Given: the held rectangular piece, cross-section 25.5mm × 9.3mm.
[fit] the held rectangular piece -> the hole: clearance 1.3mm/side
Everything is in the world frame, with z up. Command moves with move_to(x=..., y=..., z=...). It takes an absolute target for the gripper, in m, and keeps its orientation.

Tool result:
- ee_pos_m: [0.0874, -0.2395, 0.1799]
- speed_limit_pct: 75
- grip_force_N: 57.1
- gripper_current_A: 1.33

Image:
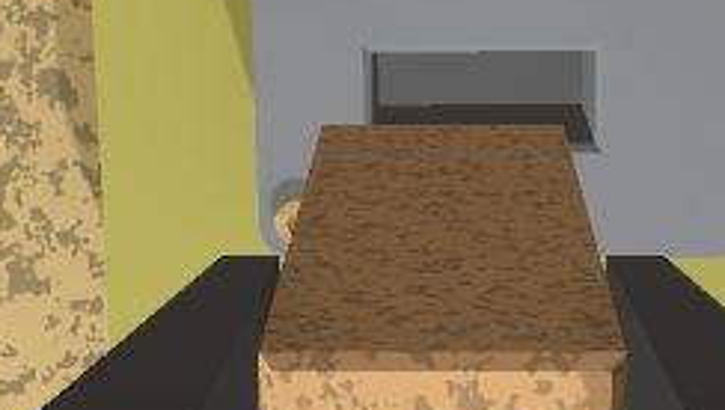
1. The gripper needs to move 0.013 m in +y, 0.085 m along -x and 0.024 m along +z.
move_to(x=0.0024, y=-0.2265, z=0.2039)
